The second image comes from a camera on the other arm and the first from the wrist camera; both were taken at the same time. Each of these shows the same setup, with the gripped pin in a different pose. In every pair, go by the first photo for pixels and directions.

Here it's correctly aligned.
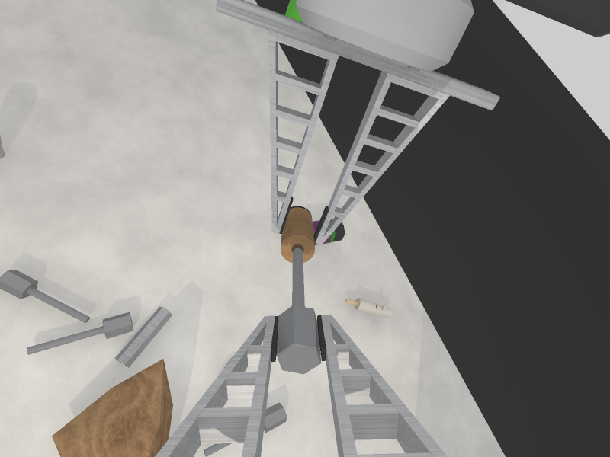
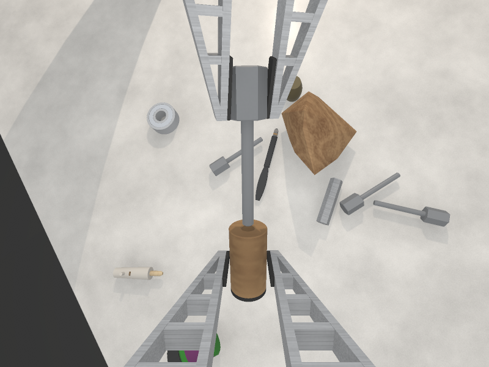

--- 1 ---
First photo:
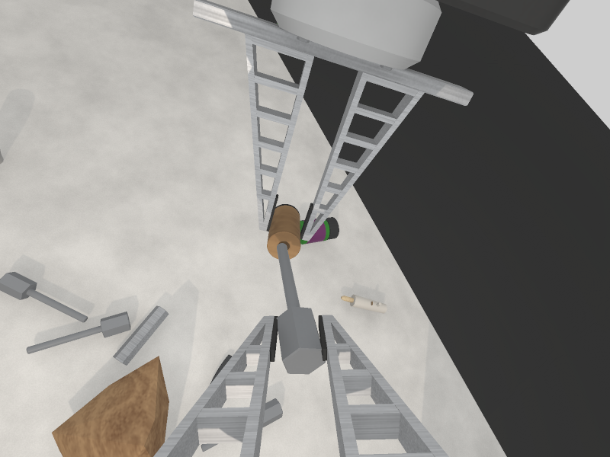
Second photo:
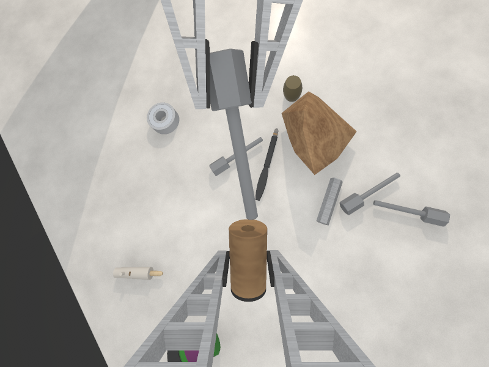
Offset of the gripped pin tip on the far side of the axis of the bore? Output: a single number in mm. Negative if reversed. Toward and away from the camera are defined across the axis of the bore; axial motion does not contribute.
-4.6
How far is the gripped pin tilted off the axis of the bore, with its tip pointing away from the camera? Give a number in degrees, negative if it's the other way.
-4

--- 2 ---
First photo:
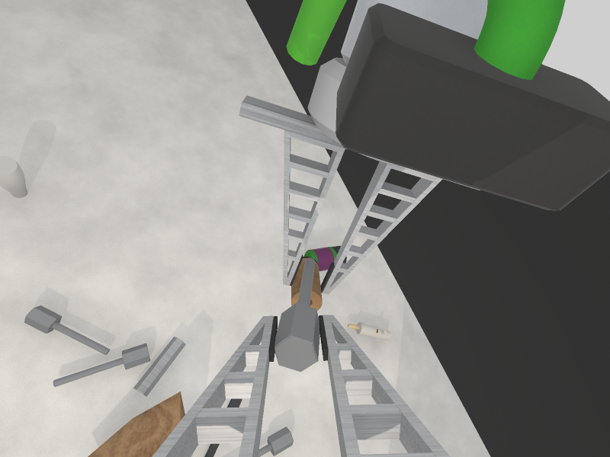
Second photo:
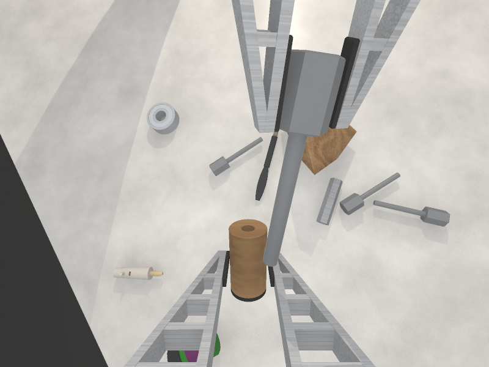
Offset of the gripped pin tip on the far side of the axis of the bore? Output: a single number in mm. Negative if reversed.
-31.5
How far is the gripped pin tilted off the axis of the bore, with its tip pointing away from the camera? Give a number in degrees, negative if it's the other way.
7

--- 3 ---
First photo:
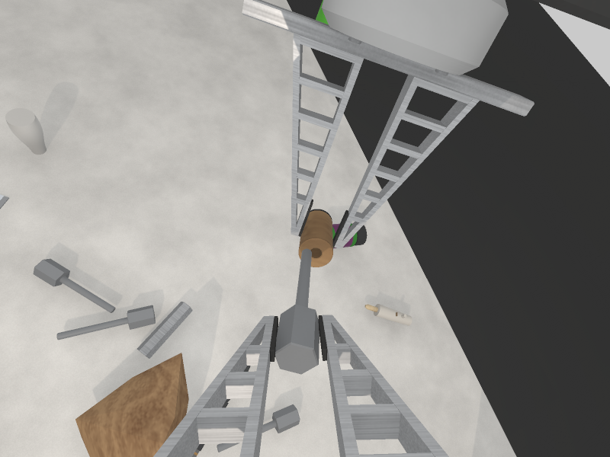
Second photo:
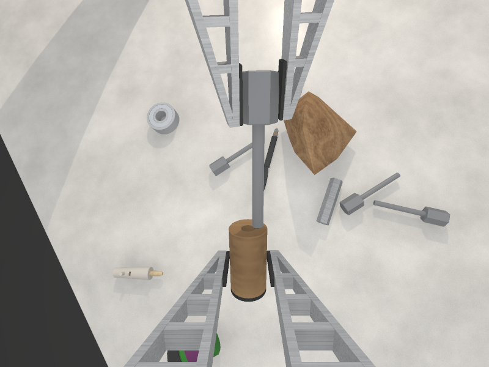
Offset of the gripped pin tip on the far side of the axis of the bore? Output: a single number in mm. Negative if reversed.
-0.3
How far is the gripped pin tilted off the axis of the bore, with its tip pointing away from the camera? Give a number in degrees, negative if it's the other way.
0

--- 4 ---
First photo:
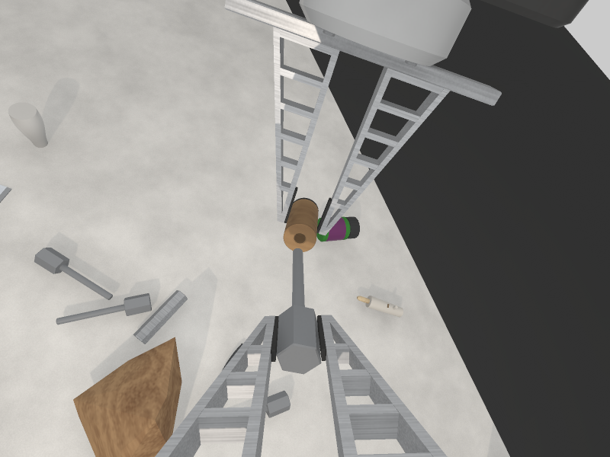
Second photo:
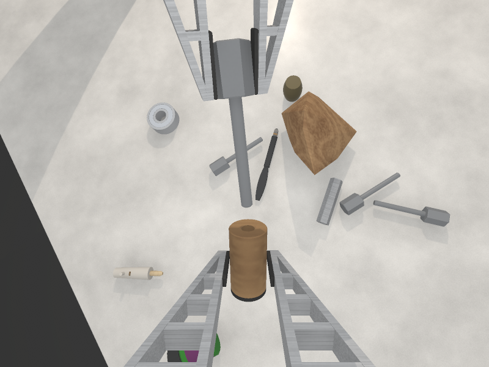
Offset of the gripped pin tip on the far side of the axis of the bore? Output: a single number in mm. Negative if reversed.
1.7

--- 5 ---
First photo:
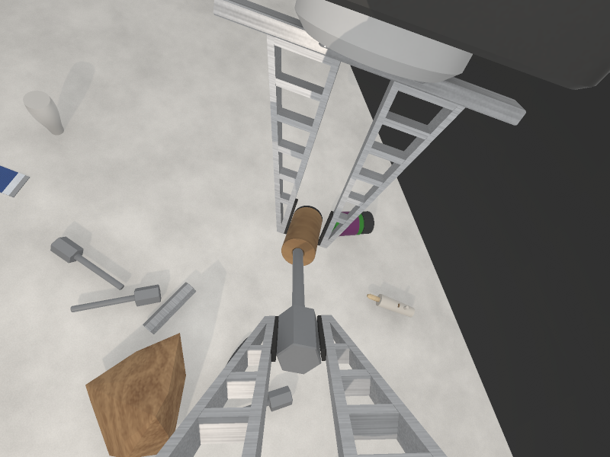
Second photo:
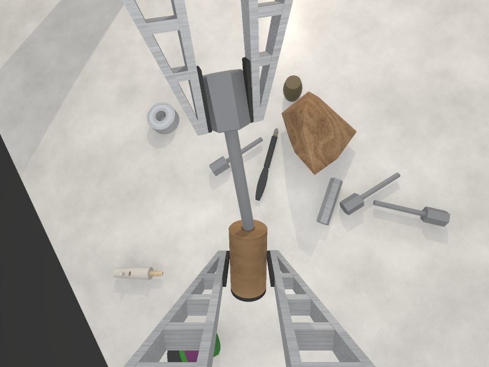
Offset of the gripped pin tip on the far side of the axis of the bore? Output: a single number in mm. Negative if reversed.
-1.3
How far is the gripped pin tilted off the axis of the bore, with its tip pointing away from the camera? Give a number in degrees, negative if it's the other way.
7
